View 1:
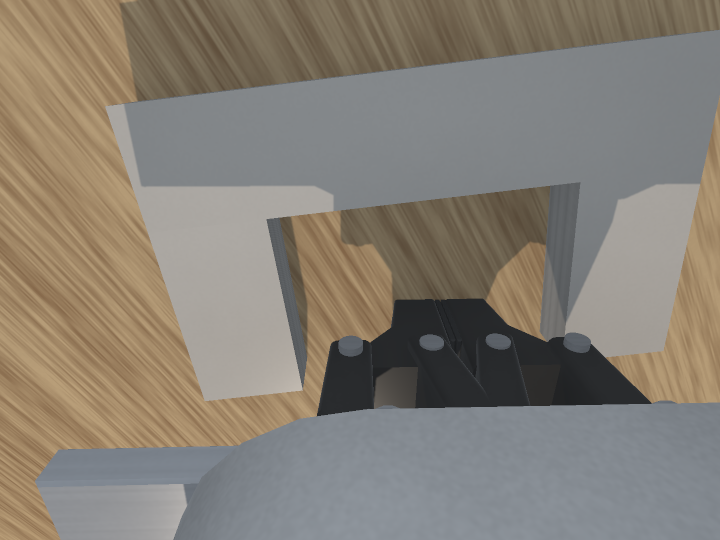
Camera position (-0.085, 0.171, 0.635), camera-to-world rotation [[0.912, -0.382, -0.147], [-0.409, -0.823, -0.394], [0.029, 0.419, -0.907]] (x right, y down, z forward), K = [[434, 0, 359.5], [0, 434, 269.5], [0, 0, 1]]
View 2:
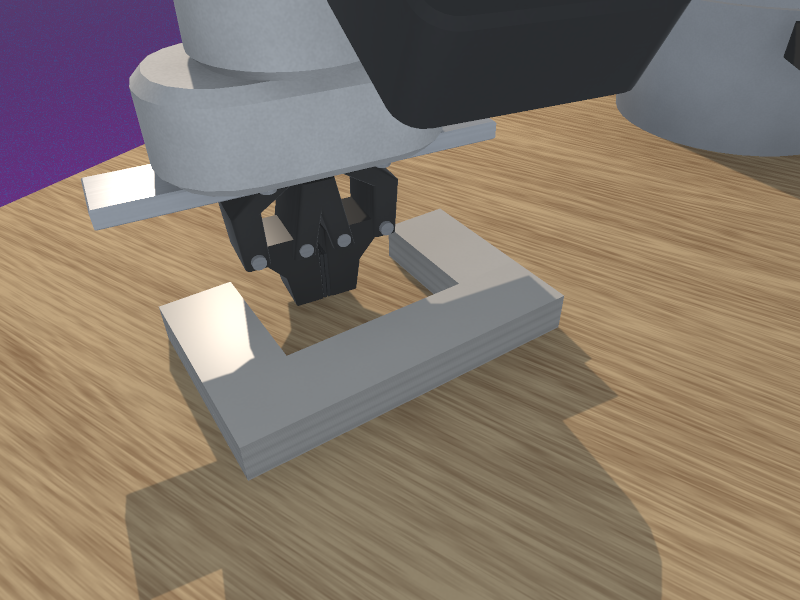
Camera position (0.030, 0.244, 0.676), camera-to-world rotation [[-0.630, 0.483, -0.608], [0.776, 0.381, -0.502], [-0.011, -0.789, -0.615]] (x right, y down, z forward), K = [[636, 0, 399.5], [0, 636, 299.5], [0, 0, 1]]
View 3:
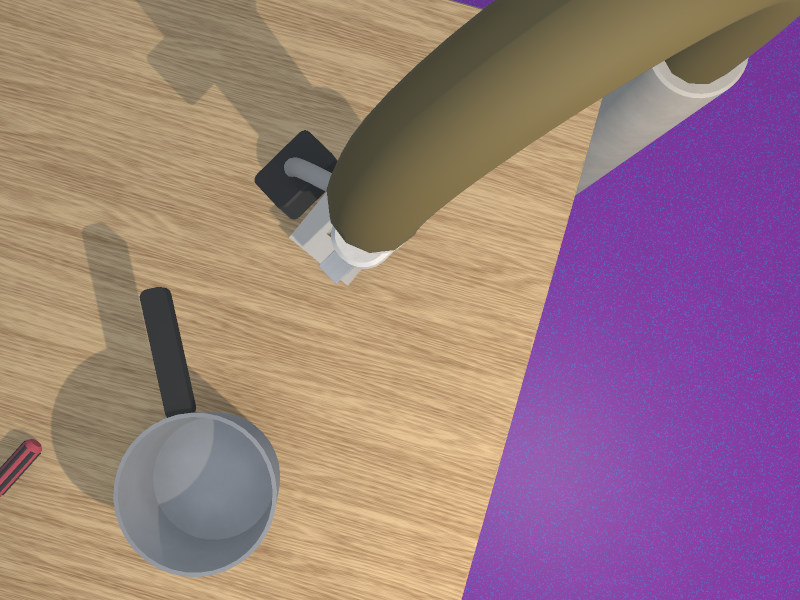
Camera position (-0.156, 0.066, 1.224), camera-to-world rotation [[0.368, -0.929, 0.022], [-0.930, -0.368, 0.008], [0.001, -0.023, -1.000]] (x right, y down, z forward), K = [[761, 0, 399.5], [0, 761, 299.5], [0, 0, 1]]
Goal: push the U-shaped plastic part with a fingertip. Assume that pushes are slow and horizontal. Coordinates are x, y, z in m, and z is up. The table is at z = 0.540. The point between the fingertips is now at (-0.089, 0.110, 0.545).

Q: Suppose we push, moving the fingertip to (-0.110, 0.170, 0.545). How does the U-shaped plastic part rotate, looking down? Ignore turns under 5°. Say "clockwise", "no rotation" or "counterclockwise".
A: clockwise
